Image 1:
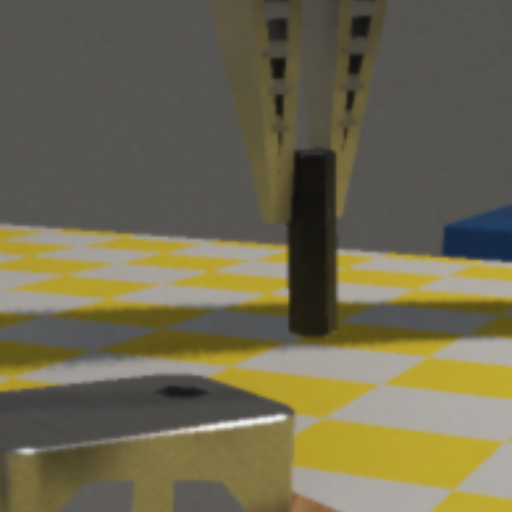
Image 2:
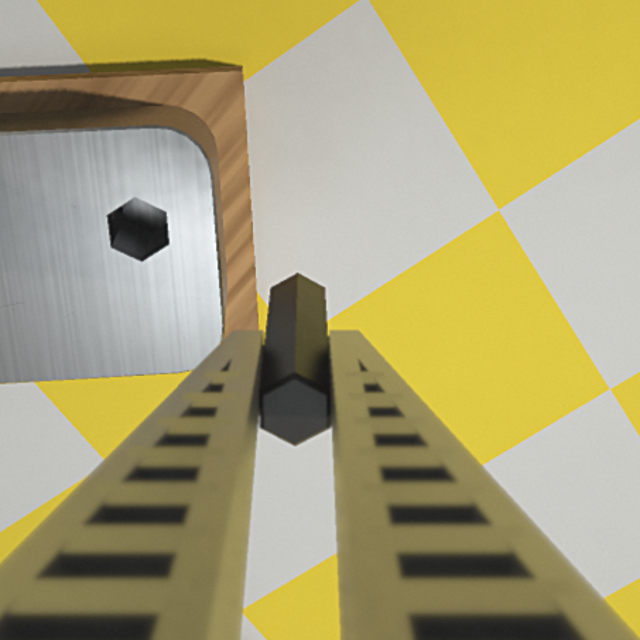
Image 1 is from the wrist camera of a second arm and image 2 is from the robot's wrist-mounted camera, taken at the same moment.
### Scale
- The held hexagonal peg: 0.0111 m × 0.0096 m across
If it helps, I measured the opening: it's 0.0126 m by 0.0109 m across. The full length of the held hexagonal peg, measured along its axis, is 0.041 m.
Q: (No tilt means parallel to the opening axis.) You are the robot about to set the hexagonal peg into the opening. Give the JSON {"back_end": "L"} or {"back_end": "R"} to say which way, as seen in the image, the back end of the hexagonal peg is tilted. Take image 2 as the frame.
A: {"back_end": "L"}
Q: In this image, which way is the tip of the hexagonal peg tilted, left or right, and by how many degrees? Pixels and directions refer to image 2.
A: Right, 4 degrees
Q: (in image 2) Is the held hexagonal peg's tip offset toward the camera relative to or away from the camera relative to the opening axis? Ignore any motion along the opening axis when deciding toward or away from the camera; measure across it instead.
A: Away
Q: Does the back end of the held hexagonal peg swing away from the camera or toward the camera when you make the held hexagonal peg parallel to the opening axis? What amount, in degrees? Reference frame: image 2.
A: 0°
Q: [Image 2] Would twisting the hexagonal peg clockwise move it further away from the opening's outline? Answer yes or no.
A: Yes
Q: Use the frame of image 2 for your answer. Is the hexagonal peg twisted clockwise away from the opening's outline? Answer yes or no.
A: Yes
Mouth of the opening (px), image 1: (181, 391)
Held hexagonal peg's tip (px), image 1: (313, 333)
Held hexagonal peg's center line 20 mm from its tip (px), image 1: (312, 246)
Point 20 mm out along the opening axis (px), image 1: (183, 304)
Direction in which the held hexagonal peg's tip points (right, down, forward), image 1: [0.04, 0.97, 0.23]
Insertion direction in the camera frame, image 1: [-0.02, 0.98, 0.22]
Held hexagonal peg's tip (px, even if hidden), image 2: (297, 300)
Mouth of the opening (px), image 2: (138, 229)
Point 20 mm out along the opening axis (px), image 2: (123, 265)
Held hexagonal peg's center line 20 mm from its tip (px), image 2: (296, 346)
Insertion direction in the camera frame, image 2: [-0.06, -0.34, 0.94]
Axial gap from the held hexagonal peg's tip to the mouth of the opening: 13 mm
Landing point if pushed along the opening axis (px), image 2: (294, 276)
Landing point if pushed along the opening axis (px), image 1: (311, 388)
